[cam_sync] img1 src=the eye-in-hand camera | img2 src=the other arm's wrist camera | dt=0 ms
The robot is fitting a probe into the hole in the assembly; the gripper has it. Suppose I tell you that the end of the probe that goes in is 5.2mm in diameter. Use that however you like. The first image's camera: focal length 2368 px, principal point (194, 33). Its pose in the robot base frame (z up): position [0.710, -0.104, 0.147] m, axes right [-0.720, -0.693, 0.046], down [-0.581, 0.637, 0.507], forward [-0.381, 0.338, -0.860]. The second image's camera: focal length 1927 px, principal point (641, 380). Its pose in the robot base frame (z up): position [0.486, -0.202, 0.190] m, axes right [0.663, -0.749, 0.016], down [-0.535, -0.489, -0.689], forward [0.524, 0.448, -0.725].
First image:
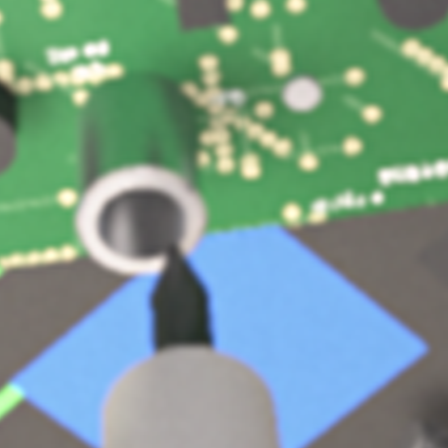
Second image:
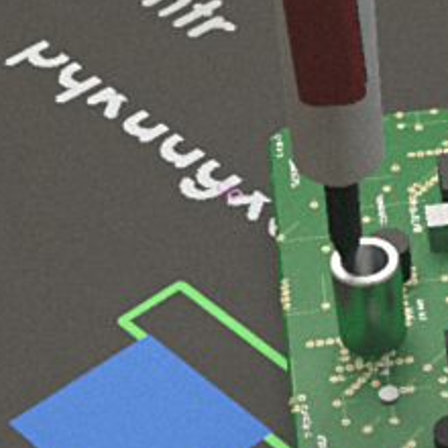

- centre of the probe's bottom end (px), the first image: (175, 245)
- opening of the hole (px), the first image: (141, 224)
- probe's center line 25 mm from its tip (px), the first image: (190, 427)
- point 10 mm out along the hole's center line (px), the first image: (145, 294)
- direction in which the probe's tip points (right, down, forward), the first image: [-0.05, -0.48, 0.87]
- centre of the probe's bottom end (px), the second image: (349, 271)
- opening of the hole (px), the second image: (364, 259)
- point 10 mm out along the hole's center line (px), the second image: (358, 212)
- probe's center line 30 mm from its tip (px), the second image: (335, 122)
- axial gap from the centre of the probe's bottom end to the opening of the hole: 0.2 mm
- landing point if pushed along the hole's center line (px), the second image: (349, 272)
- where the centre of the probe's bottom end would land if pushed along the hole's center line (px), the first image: (175, 244)

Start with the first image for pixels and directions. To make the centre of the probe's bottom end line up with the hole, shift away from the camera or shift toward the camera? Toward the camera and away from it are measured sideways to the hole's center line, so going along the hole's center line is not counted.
toward

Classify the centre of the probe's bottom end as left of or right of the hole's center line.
right

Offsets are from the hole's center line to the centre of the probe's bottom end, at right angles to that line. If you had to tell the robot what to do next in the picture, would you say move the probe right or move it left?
I'd say move it left.

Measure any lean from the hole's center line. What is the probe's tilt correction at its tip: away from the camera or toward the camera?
The tip needs 2° toward the camera.

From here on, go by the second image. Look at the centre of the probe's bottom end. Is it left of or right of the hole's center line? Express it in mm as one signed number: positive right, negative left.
-2.7

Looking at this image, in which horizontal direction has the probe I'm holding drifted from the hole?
To the left.
